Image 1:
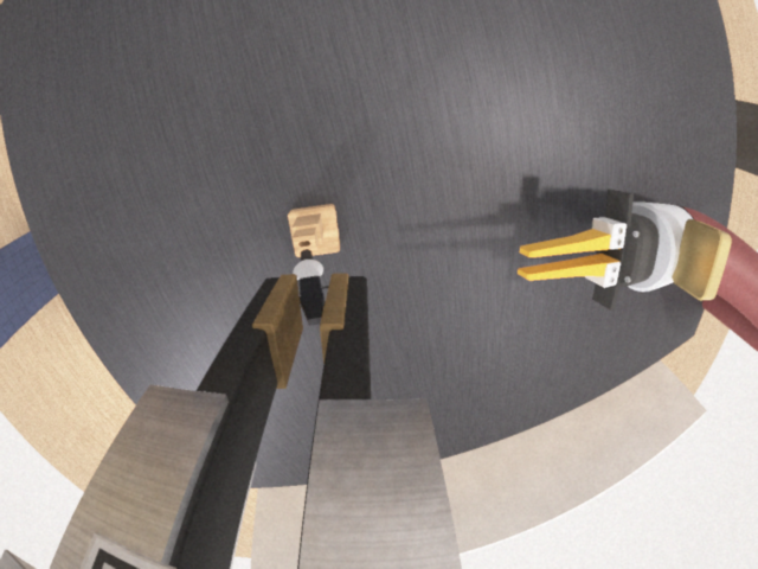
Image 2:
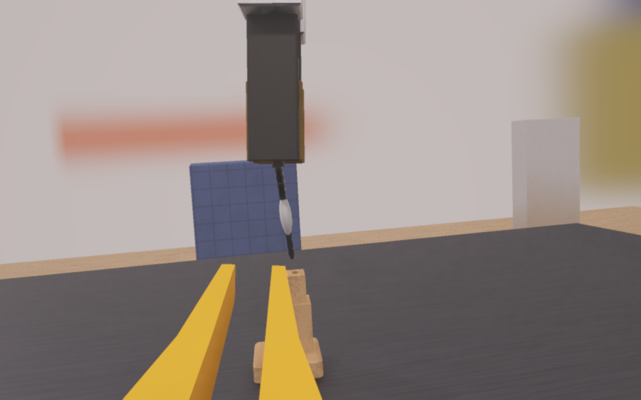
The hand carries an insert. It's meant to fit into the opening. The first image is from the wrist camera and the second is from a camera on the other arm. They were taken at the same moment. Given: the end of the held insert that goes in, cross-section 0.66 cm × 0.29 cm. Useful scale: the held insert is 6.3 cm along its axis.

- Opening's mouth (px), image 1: (304, 243)
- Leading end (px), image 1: (305, 250)
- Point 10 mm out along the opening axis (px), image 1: (302, 250)
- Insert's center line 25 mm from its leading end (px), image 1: (308, 272)
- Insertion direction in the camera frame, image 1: [-0.10, -0.47, 0.88]
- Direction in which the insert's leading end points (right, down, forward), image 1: [-0.24, -0.53, 0.82]
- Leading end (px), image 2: (292, 258)
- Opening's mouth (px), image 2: (295, 272)
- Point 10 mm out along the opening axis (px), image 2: (294, 253)
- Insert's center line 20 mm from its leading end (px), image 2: (286, 221)
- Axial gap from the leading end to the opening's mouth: 7.7 mm
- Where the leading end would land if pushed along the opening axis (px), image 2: (293, 273)
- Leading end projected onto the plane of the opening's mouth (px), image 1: (306, 245)
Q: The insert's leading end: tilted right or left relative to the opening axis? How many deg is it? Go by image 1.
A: 9 degrees left
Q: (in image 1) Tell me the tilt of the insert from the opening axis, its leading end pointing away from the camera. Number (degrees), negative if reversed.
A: -2
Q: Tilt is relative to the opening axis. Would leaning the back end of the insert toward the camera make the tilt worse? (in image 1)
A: No
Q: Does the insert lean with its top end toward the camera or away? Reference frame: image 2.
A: toward
